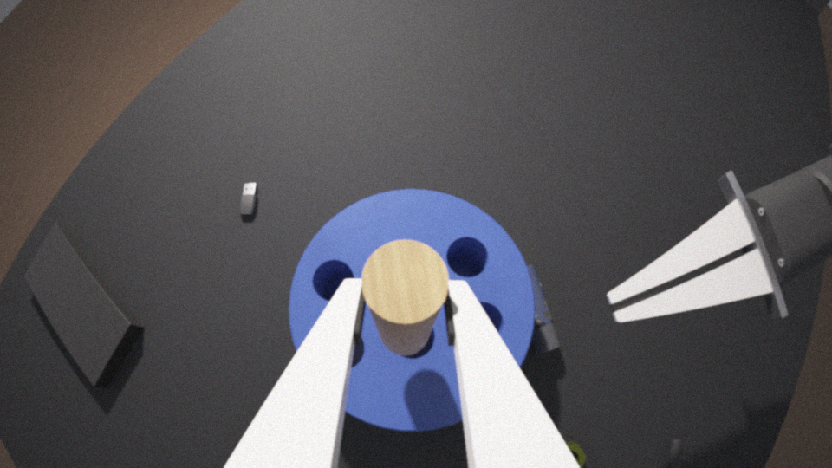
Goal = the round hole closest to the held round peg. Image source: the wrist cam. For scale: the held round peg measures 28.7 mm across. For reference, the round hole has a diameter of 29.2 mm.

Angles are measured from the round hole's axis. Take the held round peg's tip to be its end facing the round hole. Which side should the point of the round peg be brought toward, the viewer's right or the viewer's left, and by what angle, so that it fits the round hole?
The viewer's right, 2°
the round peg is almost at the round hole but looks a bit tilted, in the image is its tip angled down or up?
its tip is angled down.
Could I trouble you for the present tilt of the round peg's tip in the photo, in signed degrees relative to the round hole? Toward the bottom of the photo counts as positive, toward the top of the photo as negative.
+4°
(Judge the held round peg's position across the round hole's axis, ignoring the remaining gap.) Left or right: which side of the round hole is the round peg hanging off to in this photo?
left
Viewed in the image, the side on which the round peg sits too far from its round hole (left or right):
Left
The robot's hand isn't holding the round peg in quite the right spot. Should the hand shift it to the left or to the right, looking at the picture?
It should shift it to the right.
